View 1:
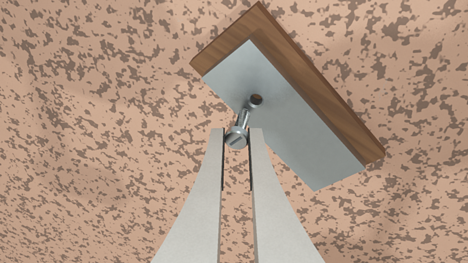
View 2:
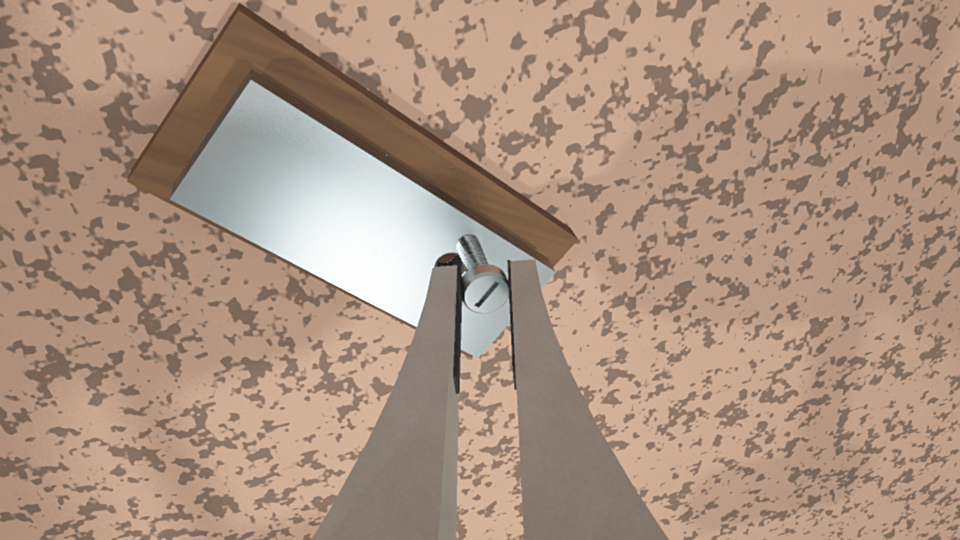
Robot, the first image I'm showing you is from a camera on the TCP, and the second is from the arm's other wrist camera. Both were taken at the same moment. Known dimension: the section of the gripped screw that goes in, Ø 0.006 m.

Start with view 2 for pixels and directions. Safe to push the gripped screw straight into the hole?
Not yet. Shift the gripped screw 6.4 mm left and 5.9 mm farther from the camera. Then slide it straight in.
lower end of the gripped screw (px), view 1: [244, 113]
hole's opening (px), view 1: [255, 100]
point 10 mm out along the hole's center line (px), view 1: [251, 111]
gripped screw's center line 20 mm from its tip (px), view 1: [236, 137]
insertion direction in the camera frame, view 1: [0.23, -0.60, 0.77]
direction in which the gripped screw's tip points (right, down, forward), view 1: [0.20, -0.60, 0.77]
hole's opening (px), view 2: [450, 266]
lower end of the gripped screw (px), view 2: [467, 243]
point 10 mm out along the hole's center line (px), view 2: [458, 288]
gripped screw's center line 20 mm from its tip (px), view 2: [484, 287]
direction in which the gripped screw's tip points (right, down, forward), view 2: [-0.20, -0.53, 0.82]
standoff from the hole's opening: 1.9 mm
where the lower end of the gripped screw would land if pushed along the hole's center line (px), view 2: [466, 239]
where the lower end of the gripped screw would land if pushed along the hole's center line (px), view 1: [245, 111]
